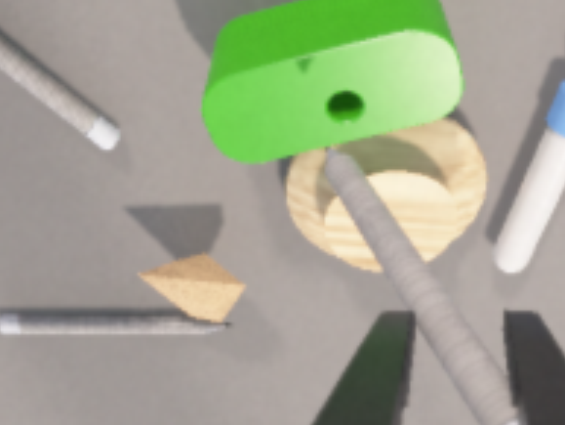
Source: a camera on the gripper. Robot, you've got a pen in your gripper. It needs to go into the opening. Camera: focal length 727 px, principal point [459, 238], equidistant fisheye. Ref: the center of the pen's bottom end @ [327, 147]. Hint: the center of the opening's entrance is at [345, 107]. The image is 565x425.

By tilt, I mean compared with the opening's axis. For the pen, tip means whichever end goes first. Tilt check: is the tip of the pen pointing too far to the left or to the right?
left
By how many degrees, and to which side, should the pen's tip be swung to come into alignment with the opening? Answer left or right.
16 degrees, right
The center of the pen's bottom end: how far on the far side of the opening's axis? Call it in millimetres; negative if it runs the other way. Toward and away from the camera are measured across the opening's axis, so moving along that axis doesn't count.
-1.1
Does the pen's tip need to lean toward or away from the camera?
It needs to lean toward the camera.
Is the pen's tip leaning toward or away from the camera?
It's leaning away from the camera.
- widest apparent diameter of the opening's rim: 35 px
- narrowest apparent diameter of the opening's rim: 29 px
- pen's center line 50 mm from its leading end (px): [396, 255]
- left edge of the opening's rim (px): [327, 108]
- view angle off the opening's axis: 33°
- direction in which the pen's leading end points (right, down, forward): [-0.43, -0.55, 0.71]
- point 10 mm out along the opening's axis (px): [346, 127]
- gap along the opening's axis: 20.6 mm
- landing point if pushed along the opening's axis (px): [325, 105]
